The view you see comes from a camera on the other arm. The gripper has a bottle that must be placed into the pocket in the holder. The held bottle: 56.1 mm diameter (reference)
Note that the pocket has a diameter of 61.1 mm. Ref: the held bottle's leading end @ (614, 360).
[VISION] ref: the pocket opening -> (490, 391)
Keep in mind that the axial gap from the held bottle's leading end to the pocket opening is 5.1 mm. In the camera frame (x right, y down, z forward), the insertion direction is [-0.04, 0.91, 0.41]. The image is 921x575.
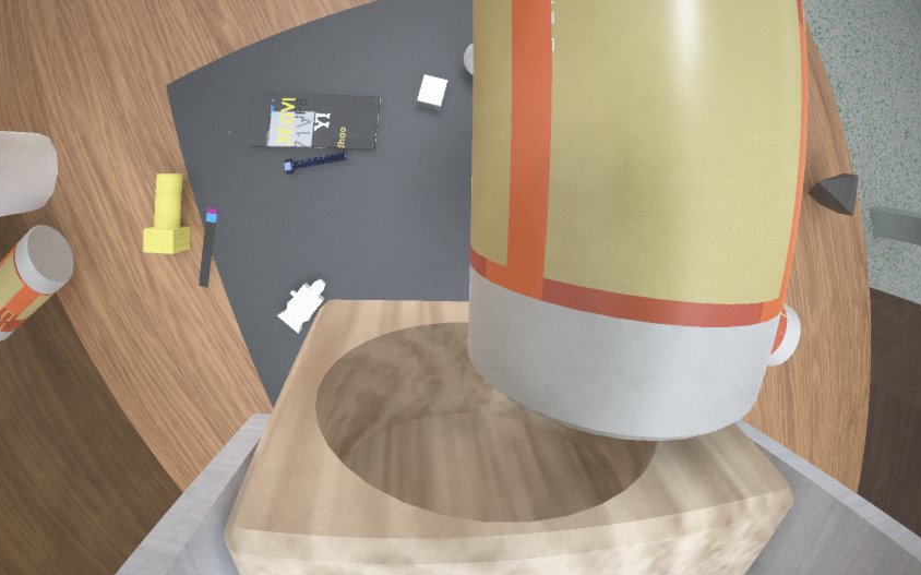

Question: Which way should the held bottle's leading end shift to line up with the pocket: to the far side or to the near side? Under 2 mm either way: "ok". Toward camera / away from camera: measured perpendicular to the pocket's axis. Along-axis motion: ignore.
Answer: near side
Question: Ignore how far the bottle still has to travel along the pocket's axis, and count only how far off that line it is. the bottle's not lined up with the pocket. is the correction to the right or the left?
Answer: to the left
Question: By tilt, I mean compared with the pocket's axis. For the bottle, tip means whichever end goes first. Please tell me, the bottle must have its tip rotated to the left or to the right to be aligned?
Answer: To the left.
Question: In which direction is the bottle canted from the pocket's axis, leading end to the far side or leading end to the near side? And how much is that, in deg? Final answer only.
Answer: near side, 2°
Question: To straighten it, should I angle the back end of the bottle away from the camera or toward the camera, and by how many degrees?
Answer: Toward the camera, 2 degrees
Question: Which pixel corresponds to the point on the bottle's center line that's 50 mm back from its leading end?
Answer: (640, 84)
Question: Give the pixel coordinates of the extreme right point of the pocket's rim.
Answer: (657, 421)
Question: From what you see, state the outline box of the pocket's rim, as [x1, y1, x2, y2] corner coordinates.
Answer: [315, 322, 658, 522]
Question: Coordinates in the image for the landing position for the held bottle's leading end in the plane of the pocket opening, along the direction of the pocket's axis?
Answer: (608, 383)
